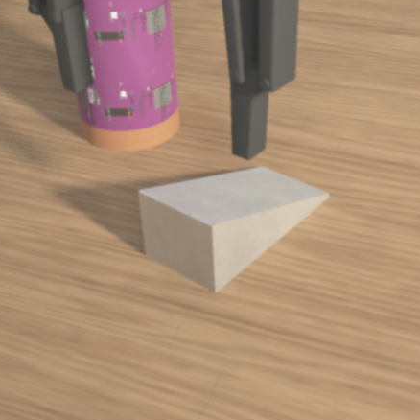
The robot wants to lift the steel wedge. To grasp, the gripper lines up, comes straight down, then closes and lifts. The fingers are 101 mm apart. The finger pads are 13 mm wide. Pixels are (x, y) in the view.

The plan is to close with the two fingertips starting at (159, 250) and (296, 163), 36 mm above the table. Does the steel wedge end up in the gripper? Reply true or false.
false
